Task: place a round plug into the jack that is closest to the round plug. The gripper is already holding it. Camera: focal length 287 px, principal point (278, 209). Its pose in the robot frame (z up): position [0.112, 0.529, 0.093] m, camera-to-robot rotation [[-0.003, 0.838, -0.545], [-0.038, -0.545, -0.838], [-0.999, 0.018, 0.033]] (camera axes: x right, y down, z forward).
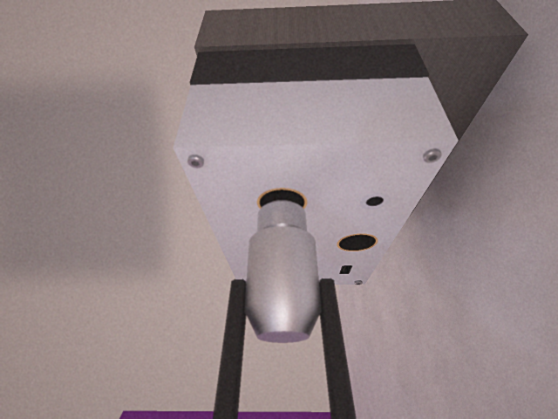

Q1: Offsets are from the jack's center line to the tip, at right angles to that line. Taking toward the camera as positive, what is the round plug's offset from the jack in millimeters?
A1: 5.3 mm

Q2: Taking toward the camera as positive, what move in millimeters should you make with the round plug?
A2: -5.3 mm

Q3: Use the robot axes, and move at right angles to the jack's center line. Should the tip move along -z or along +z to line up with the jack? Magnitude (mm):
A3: 0.0 mm

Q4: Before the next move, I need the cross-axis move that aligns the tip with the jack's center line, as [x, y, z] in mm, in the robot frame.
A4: [0.0, -5.3, 0.0]

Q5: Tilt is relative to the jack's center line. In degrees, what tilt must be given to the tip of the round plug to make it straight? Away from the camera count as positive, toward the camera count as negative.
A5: -3°

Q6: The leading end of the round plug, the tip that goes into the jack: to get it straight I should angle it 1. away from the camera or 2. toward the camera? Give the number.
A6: 2

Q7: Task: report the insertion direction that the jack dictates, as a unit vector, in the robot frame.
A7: [-1.00, 0.00, 0.00]
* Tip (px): (281, 209)
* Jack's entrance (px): (282, 203)
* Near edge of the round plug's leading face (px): (281, 199)
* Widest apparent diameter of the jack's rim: 45 px
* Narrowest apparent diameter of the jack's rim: 25 px
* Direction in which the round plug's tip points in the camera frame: [0.00, -0.81, 0.59]
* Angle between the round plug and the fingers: 10°
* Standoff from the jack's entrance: 6.5 mm
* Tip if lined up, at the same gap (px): (282, 217)
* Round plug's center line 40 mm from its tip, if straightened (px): (282, 328)
